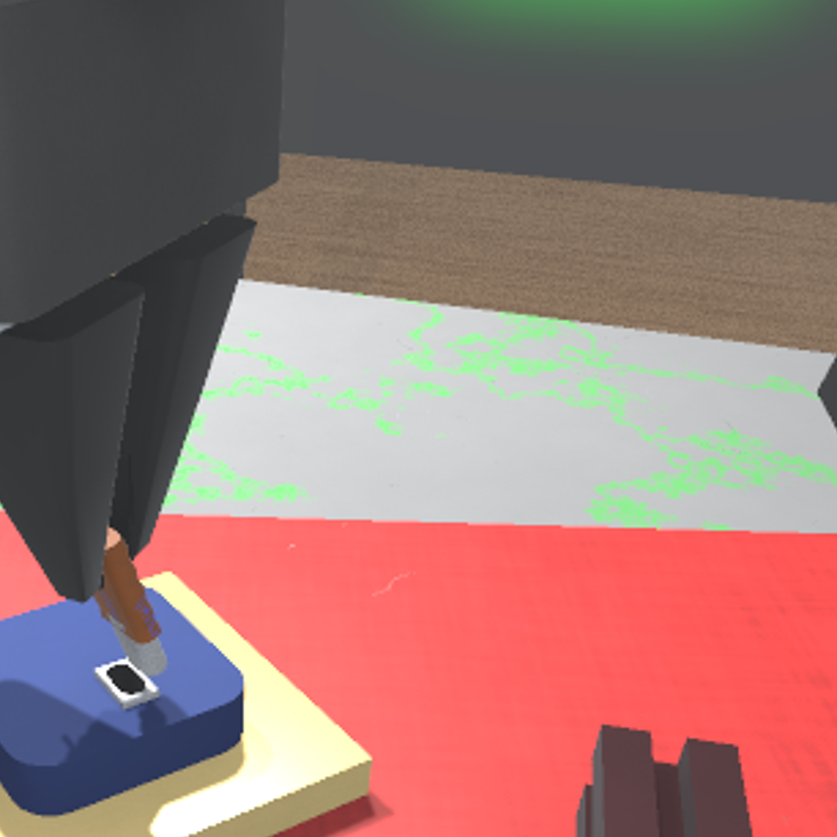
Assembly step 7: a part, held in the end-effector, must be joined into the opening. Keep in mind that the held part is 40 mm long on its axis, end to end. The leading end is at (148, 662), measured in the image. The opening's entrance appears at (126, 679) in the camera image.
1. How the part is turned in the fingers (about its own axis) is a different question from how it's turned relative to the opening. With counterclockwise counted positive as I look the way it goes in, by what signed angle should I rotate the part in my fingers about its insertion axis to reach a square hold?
29°

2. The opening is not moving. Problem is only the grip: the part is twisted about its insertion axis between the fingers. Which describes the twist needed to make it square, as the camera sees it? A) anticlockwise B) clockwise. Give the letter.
A

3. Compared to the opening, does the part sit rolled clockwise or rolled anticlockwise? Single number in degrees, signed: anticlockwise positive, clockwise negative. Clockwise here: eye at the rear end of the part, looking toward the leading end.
4

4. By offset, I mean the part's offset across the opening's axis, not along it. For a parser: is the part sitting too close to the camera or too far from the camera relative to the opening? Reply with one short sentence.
It is too close to the camera.
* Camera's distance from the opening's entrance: 28.6 cm
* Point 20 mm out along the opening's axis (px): (123, 611)
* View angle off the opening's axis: 53 degrees
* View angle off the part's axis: 52 degrees
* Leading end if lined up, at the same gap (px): (125, 654)
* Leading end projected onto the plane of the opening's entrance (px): (148, 687)
